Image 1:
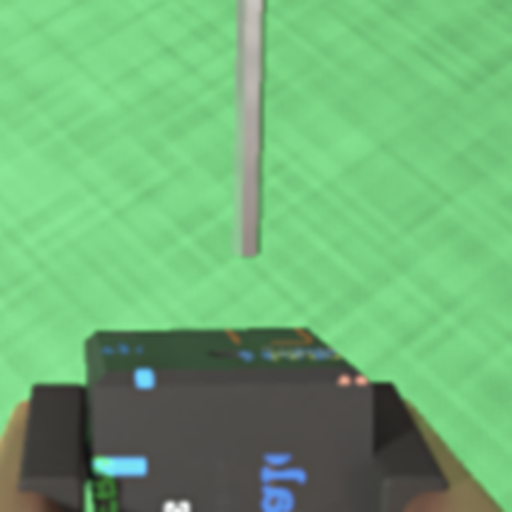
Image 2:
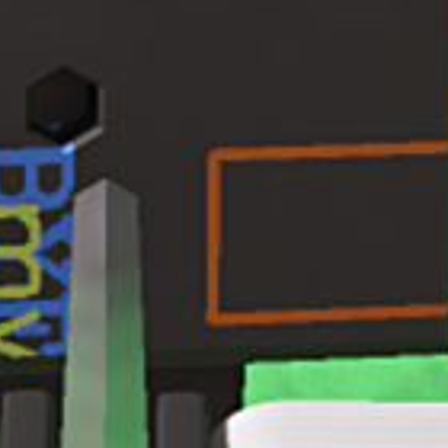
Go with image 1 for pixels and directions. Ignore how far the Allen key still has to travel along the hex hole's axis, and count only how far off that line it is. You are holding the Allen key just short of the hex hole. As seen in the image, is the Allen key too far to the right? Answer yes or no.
Yes
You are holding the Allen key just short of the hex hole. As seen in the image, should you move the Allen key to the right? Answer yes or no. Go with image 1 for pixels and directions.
No
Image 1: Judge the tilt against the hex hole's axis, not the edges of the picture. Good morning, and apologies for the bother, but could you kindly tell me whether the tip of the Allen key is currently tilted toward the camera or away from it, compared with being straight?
Away
